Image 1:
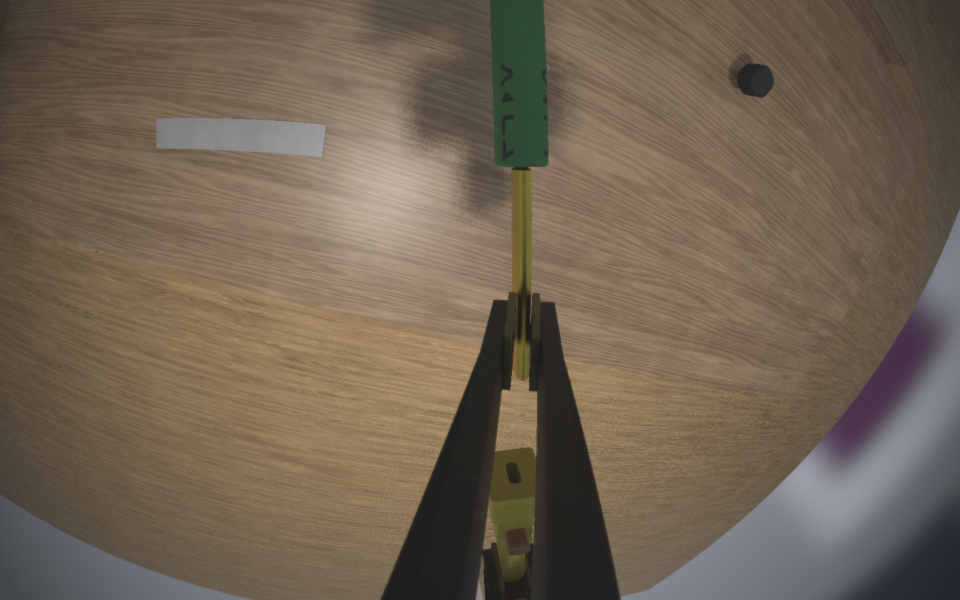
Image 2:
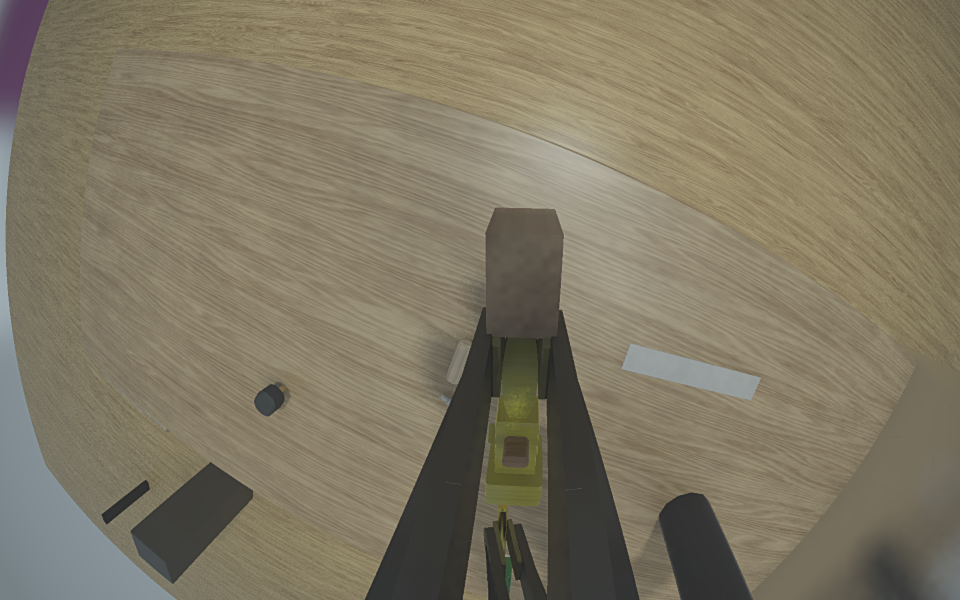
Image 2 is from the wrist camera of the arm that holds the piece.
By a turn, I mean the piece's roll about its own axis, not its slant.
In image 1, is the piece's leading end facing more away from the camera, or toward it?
Toward
